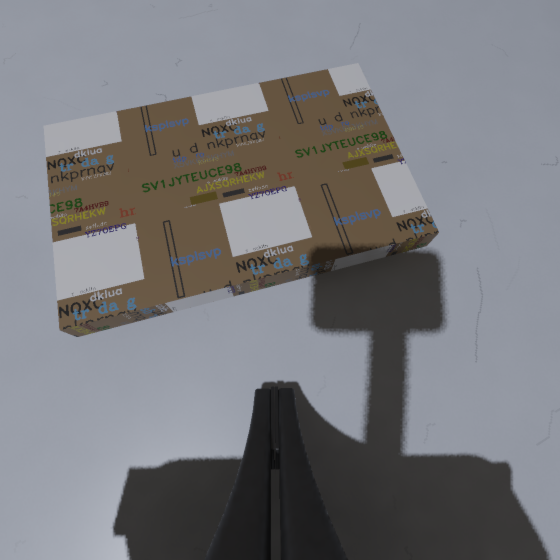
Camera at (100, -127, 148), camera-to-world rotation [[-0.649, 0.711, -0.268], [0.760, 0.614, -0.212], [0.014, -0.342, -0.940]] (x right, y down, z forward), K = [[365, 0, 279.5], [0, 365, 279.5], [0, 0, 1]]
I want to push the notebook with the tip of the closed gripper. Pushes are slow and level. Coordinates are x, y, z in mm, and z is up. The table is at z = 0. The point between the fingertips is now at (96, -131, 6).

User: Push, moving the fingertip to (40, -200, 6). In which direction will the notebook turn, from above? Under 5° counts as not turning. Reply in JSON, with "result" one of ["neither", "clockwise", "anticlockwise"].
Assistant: {"result": "neither"}

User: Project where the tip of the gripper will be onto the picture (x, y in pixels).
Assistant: (239, 193)

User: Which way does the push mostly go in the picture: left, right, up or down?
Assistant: up

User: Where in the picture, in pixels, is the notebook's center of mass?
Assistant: (233, 185)

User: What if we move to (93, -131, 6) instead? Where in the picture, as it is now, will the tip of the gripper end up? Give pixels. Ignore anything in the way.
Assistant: (279, 389)
